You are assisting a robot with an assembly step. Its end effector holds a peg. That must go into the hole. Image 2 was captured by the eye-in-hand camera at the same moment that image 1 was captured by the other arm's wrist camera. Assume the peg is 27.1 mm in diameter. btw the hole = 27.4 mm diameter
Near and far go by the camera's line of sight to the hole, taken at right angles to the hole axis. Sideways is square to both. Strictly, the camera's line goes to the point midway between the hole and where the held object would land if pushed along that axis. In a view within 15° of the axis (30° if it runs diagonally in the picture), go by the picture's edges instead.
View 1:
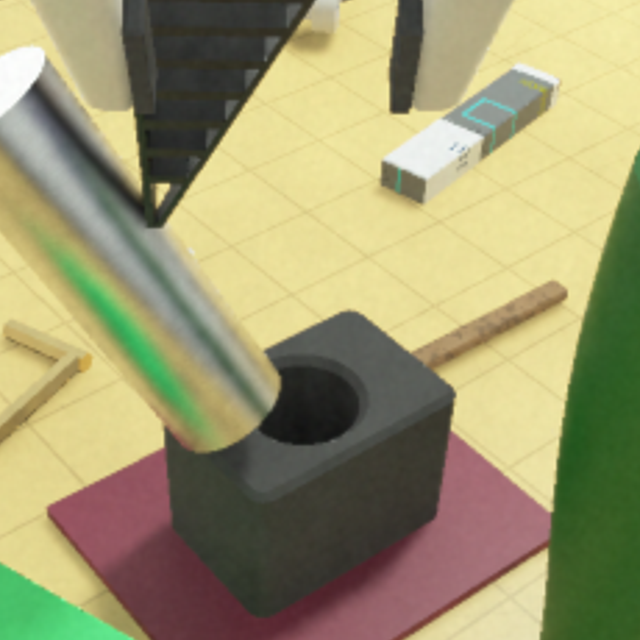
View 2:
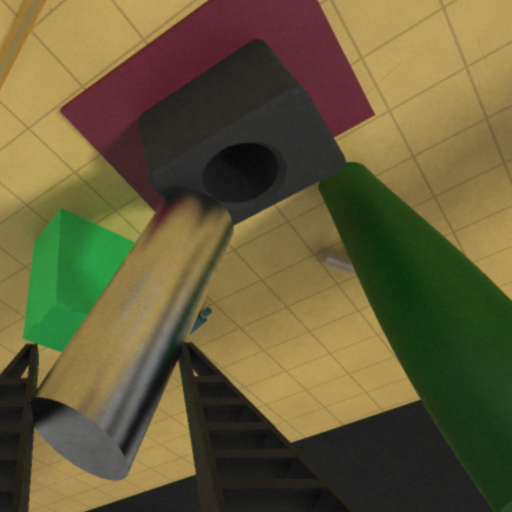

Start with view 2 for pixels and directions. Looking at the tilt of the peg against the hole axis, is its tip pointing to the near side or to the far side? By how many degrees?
Far side, 13 degrees
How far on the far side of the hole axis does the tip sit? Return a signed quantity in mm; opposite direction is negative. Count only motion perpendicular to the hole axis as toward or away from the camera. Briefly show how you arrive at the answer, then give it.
View 2: tip at (195, 221), hole at (241, 177)
View 1: tip at (227, 404), hole at (302, 398)
Let g be the gap along the axis, d the offset away from view 2's camera, and s the offset to the right in view 2
s ≈ -20.5 mm
In view 2 it looks 8.3 mm out along the axis: 0.66 g + 0.75 d + 0.07 s = 8.3
In view 1 it looks -2.0 mm out along the axis: 0.73 g - 0.62 d + 0.28 s = -2.0
Solving: g = 9.2 mm, d = 4.8 mm
Final answer: 4.8
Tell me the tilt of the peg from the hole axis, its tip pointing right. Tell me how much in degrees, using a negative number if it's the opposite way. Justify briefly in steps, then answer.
Tip at (195, 221)
50 mm back along its center line: (138, 325)
If it were straight, that would be at (230, 346)
The difference has a component of 80.4 px left
At about 3.57 px/mm, that's 80.4 / 3.57 = 22.5 mm
Its tail end leans asin(22.5 / 50) = 27° that way, so its tip points right
Final answer: 27
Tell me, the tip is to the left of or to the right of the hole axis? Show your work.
Tip at (195, 221), hole at (241, 177)
Gap along the axis ≈ 9.3 mm
Pushed straight in, it lands at (190, 204)
Its miss has a component of 57.4 px left
Scale that way ≈ 2.79 px/mm
Offset = 57.4 / 2.79 = 20.6 mm
Final answer: Left
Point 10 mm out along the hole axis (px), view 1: (303, 366)
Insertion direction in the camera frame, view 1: [0.00, 0.67, 0.75]
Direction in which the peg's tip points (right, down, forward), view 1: [0.49, 0.60, 0.64]
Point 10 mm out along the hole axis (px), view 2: (249, 195)
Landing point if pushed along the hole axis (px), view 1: (228, 434)
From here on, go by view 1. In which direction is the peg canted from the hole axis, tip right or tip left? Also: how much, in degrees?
Right, 30 degrees
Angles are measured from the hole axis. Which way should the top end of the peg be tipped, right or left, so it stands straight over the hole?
It should be tipped right.
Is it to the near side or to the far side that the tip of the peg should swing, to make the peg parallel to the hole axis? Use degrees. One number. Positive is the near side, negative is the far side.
-1
